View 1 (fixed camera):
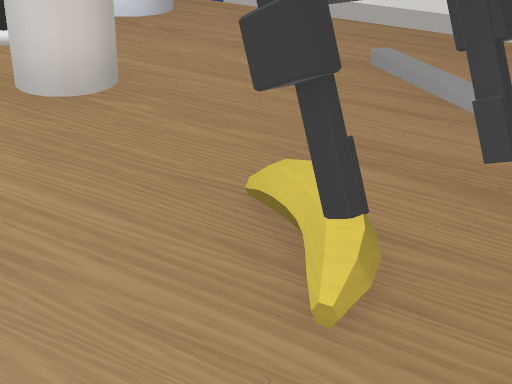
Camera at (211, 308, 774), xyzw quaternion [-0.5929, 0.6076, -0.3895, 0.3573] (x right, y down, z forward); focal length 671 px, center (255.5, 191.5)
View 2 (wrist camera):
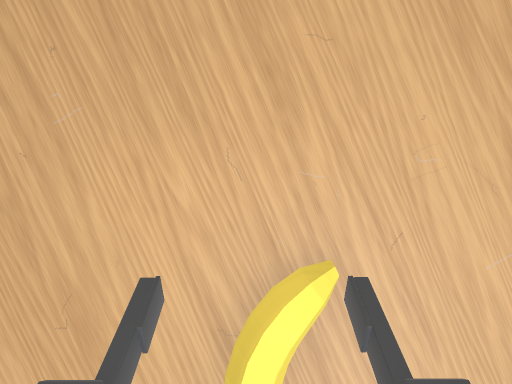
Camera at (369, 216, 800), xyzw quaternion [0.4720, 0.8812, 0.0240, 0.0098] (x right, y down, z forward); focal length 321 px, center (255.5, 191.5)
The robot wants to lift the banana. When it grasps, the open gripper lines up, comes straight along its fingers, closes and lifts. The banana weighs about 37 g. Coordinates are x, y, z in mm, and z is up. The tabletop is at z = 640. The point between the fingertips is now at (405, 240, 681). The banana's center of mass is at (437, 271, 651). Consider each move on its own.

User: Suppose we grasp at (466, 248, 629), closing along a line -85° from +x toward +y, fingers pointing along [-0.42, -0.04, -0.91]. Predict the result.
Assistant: A finger hits the banana on the way in.

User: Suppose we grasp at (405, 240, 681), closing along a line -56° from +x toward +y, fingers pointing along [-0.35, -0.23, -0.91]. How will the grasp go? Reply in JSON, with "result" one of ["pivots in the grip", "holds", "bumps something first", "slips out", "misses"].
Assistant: {"result": "misses"}

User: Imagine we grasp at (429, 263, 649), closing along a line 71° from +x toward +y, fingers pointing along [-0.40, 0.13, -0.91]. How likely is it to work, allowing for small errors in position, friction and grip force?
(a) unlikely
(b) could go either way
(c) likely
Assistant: c
